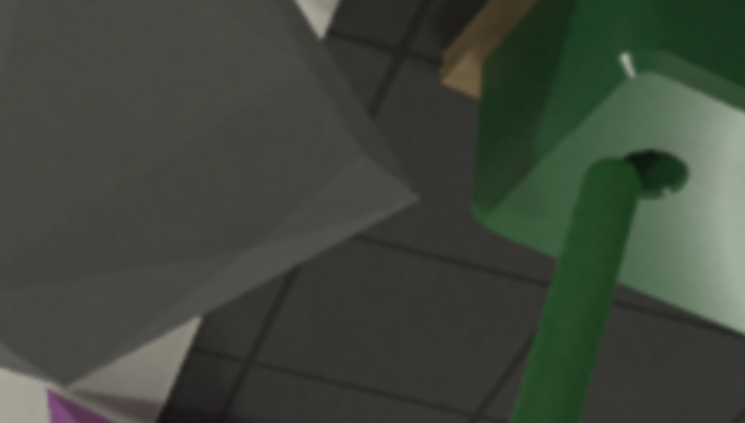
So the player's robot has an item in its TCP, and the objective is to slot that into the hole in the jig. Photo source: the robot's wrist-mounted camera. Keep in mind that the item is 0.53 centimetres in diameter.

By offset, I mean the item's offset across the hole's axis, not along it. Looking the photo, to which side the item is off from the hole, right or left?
Left
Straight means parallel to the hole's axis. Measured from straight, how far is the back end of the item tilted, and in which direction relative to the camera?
3°, toward the camera
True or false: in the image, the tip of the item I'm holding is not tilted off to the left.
True
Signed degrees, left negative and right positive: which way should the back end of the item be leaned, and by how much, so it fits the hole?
+12°
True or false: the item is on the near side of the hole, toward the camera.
True
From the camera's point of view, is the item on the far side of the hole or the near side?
The near side
